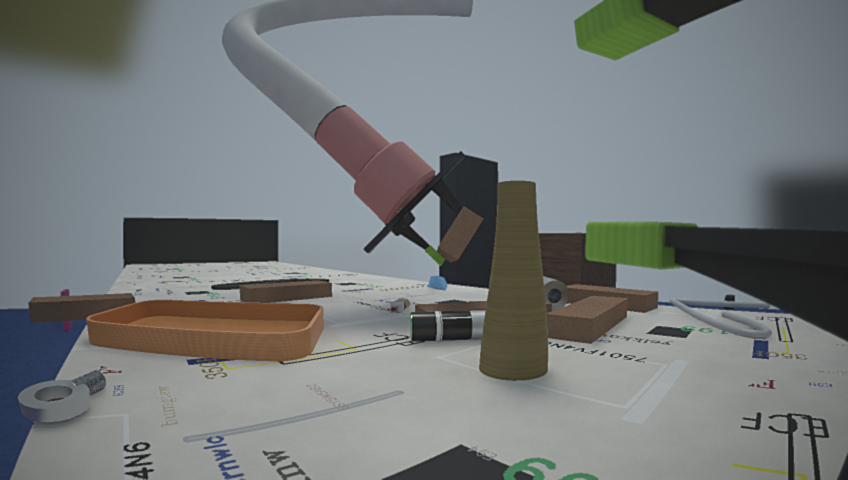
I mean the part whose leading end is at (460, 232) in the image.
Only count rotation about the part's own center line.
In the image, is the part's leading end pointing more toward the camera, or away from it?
toward
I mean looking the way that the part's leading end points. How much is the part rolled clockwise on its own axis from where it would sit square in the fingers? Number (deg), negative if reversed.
+12
